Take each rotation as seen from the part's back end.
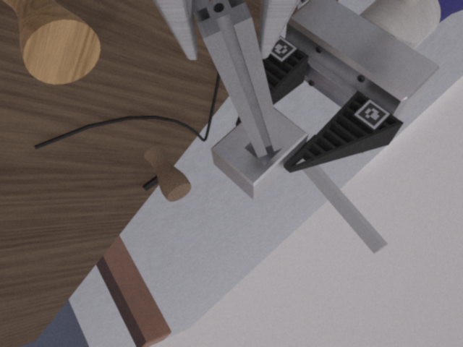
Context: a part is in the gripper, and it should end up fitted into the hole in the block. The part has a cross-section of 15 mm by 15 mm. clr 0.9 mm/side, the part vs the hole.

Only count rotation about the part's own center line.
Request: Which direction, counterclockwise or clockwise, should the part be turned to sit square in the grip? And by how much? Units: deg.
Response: clockwise, 18.3°
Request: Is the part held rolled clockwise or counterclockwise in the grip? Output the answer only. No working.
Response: counterclockwise
